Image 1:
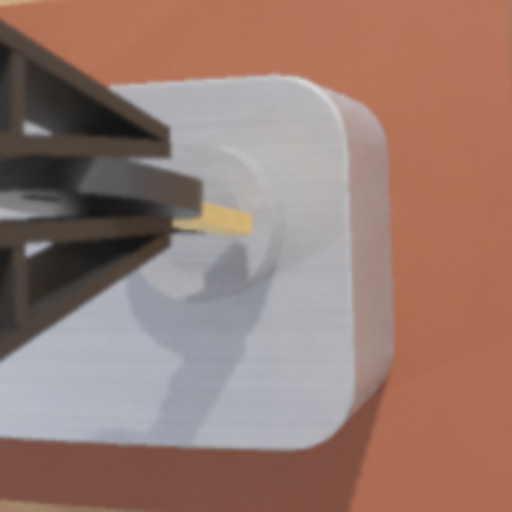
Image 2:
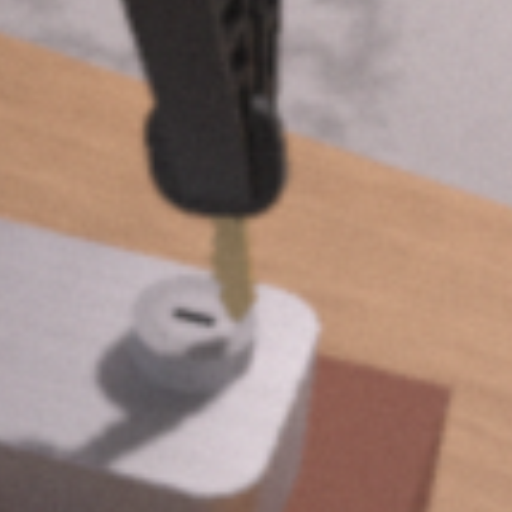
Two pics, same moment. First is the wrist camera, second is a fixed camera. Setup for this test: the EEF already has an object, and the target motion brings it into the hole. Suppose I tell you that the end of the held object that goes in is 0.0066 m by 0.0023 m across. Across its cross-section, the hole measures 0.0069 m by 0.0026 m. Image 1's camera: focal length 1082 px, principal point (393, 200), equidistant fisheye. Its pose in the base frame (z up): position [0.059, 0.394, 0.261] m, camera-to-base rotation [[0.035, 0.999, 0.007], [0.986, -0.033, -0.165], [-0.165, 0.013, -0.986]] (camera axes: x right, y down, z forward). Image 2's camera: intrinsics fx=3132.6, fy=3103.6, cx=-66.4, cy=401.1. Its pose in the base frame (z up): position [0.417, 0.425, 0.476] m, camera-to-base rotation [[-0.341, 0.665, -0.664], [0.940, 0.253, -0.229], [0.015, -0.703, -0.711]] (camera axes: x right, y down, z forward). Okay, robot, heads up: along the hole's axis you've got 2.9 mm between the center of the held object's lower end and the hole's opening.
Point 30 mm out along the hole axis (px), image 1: (95, 233)
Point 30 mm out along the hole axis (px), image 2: (209, 177)
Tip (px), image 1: (241, 227)
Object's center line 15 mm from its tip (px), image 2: (227, 236)
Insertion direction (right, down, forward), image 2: [-0.02, 0.70, 0.71]
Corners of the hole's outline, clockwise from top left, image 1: (170, 214), (220, 212), (221, 233), (171, 234)
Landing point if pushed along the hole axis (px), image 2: (236, 330)
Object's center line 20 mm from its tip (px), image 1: (143, 205)
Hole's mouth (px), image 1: (195, 223)
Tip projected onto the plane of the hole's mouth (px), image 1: (248, 226)
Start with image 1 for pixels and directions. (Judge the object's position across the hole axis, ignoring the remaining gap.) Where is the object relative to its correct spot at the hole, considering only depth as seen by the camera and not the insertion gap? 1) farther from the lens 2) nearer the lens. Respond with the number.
2
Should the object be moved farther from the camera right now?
Yes
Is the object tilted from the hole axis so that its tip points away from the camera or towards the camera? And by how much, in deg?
Towards, 14°
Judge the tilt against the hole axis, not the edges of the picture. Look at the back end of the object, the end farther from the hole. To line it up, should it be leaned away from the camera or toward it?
Toward it
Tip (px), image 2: (237, 317)
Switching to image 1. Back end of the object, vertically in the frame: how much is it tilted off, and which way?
10°, up
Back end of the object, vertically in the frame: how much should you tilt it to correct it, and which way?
10°, down
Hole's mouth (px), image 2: (194, 317)
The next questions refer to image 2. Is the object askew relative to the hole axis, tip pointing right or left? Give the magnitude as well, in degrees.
Right, 12°
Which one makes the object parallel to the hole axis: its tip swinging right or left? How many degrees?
Left, 12°
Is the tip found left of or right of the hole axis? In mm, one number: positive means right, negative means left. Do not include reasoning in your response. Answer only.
+6.8
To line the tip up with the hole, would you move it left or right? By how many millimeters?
Left, 6.8 mm
